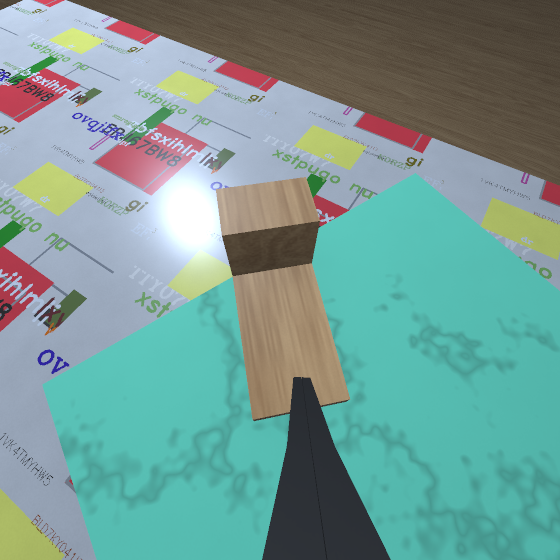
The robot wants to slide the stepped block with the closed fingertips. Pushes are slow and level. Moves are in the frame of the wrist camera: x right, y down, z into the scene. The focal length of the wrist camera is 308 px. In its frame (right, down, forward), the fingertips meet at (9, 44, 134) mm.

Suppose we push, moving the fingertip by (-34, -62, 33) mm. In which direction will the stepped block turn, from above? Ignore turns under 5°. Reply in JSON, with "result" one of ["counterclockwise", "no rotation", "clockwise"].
{"result": "clockwise"}

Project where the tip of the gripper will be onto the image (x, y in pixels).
(235, 246)

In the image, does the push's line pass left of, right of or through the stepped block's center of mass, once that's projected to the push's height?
Left of it

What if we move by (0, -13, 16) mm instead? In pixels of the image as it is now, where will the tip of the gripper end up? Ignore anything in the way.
(299, 344)
